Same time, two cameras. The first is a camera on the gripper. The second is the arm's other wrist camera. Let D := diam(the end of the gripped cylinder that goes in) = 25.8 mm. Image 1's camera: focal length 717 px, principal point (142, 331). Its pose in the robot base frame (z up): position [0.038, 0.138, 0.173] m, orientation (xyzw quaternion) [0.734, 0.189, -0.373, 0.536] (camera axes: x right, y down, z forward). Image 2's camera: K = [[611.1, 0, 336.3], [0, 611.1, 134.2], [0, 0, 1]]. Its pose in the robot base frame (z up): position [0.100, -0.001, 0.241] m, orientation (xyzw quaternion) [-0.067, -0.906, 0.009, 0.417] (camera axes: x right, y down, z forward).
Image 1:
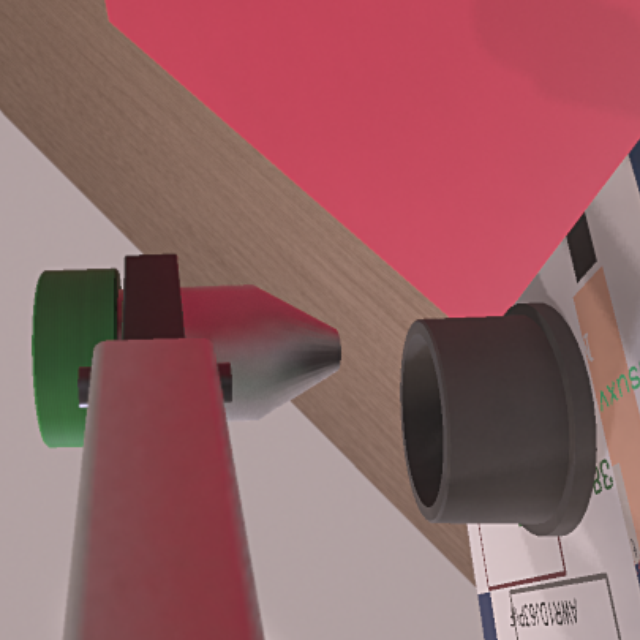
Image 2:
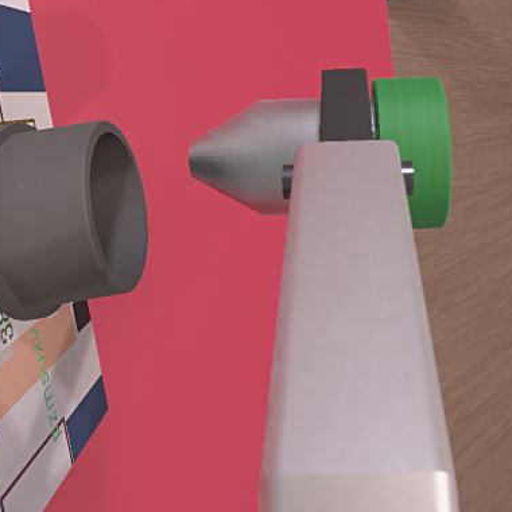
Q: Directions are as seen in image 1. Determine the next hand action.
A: Tilt the gripped cylinder's tail end 8 degrees to the far side, pivoting on its tip. Shift the gripped cylinder 12.9 mm toward the bottom of the picture and 9.9 mm to the near side. Then slide it straight in.
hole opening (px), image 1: (420, 419)
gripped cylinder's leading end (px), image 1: (335, 349)
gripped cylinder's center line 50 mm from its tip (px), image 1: (73, 358)
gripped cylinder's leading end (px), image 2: (193, 159)
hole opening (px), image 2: (120, 204)
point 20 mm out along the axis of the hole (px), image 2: (219, 188)
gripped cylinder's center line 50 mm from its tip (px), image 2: (416, 152)
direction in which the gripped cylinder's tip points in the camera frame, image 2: [-1.00, 0.03, 0.02]
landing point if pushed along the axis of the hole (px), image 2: (137, 168)
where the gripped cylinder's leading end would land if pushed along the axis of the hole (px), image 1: (404, 347)
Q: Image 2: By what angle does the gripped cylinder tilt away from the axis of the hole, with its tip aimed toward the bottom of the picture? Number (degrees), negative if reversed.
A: -8
